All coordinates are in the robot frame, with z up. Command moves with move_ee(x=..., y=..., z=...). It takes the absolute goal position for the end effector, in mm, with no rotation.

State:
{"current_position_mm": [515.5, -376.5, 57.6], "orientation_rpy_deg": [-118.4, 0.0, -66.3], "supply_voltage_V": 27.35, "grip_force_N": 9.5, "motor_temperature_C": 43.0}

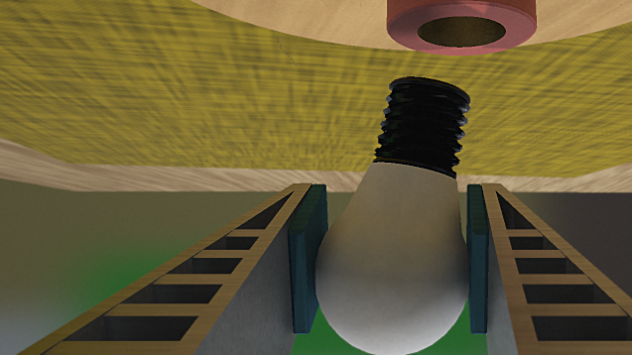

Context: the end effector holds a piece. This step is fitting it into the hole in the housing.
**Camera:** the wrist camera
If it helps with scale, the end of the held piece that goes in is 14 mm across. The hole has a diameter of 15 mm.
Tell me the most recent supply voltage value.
27.35 V
